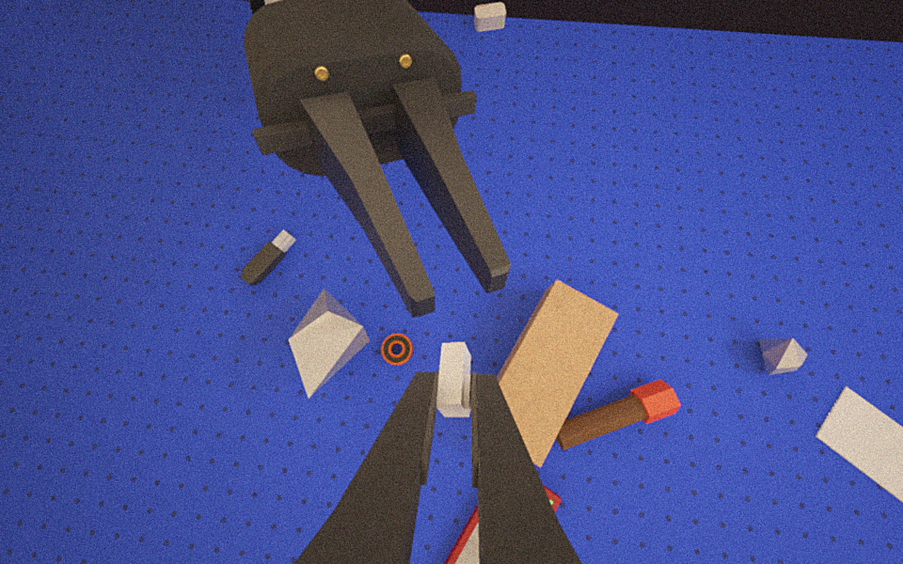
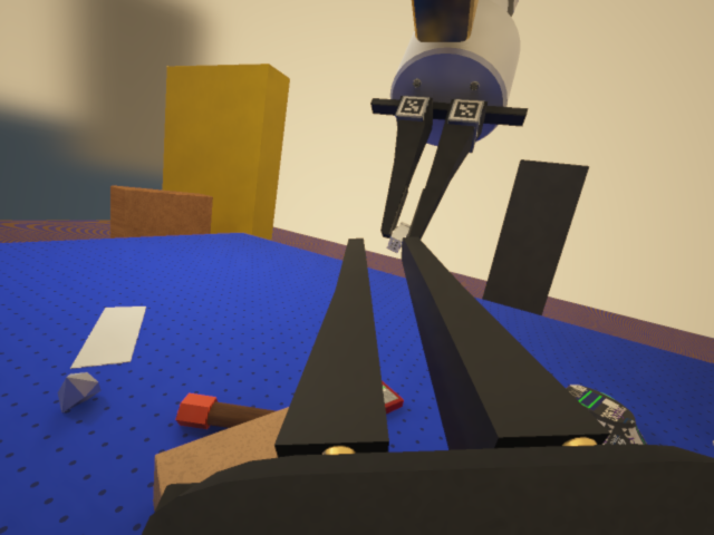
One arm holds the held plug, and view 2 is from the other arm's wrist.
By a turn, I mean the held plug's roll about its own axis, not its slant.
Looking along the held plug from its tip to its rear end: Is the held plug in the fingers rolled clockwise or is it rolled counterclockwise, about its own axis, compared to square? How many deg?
clockwise, 14°
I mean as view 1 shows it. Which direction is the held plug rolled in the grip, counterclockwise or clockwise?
counterclockwise
